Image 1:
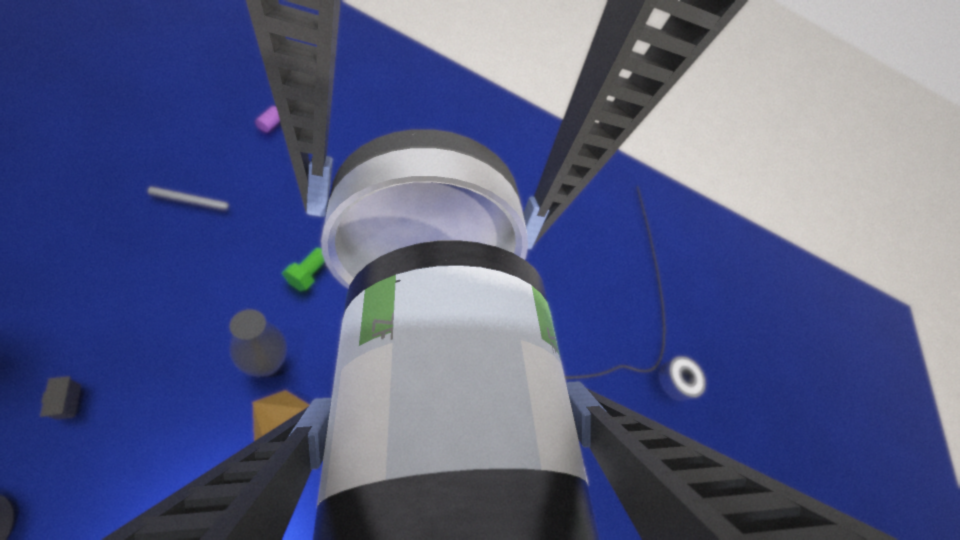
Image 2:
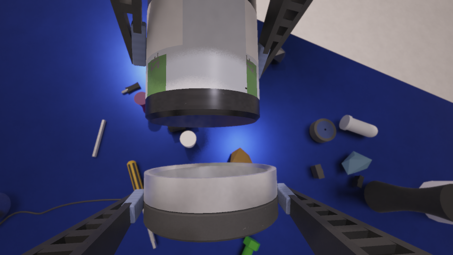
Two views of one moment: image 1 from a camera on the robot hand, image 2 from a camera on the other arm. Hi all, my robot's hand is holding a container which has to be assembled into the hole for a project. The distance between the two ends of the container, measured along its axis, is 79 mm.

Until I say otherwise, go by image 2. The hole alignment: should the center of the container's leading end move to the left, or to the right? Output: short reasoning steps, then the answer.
Leading end at [204, 122], hole at [211, 168]
Gap along the axis ≈ 24.4 mm
Pushed straight in, it lands at [205, 170]
Its miss has a component of 6.8 px to the left
Scale that way ≈ 1.87 px/mm
Offset = 6.8 / 1.87 = 3.6 mm
=> Right
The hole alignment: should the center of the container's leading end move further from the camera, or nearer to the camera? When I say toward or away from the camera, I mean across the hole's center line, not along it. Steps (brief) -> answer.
Image 2: leading end at [204, 122], hole at [211, 168]
Image 1: leading end at [447, 300], hole at [427, 255]
Let g be the gap along the axis, d the offset away from image 2's camera, and s the offset to the right in image 2
s ≈ -3.6 mm
In image 2 it looks 23.3 mm out along the axis: 0.99 g + 0.11 d = 23.3
In image 1 it looks 13.5 mm out along the axis: 0.76 g + 0.63 d - 0.15 s = 13.5
Solving: g = 24.5 mm, d = -9.0 mm
=> Further
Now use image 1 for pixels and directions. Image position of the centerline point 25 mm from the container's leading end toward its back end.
[451, 379]
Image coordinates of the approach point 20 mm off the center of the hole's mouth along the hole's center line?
[428, 303]
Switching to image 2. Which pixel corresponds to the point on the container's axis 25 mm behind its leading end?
[204, 76]
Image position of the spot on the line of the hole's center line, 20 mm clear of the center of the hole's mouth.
[211, 132]
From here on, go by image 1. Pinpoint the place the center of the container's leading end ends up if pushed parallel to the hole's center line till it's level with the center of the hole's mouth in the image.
[444, 240]
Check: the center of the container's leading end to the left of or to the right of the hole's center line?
Right
